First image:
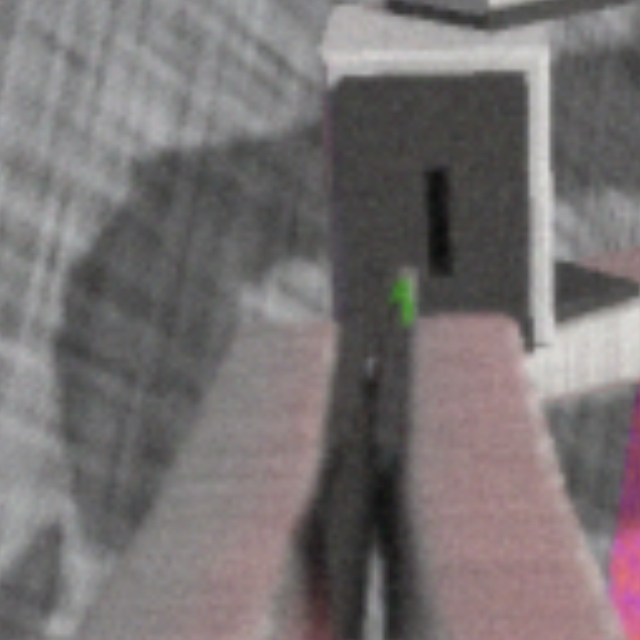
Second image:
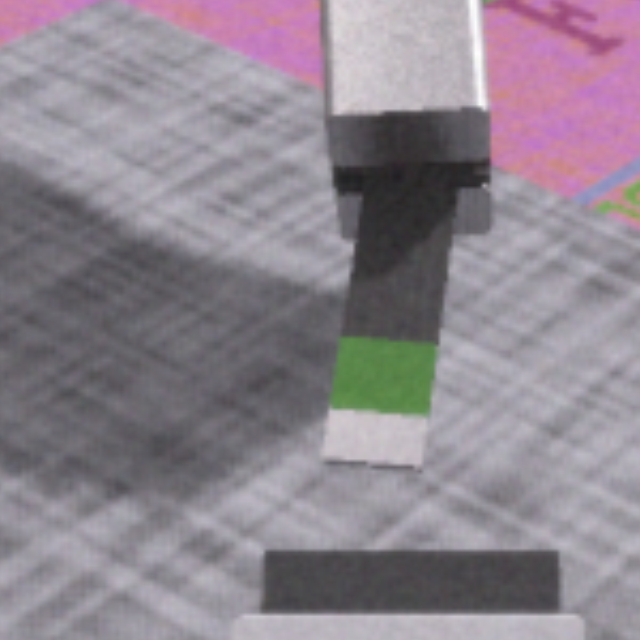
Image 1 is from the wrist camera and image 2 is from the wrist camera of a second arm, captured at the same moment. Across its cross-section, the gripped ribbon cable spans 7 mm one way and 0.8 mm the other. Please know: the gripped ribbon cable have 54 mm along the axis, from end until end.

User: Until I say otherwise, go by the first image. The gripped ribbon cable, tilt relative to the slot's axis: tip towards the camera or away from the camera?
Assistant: Away

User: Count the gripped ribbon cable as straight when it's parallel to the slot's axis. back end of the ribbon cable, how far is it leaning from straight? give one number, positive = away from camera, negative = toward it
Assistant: -6°

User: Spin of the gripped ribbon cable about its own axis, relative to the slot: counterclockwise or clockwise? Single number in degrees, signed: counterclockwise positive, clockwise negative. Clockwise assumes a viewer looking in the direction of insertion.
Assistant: 0

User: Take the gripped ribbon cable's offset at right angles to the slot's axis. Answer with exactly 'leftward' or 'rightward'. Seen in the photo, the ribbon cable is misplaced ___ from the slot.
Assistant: leftward

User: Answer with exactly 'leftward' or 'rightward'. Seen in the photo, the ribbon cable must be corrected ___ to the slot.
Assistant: rightward

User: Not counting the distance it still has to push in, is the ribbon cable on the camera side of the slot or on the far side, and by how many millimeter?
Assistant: On the far side, 4 mm.

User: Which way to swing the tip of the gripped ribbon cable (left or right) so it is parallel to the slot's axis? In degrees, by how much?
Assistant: Left, 2 degrees

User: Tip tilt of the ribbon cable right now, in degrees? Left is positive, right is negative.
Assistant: -2°
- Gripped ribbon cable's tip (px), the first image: (410, 320)
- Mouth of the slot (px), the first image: (436, 225)
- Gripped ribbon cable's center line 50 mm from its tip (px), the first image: (343, 557)
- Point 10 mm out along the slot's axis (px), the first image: (432, 267)
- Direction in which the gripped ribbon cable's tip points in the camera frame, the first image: [0.03, -0.26, 0.97]
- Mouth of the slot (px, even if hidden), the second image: (416, 592)
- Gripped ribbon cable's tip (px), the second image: (371, 465)
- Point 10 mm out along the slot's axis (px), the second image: (418, 461)
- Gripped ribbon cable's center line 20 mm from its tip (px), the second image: (405, 227)
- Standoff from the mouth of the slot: 1.1 cm
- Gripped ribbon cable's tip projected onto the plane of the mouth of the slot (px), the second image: (368, 602)
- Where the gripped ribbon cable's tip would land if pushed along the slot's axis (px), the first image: (415, 272)
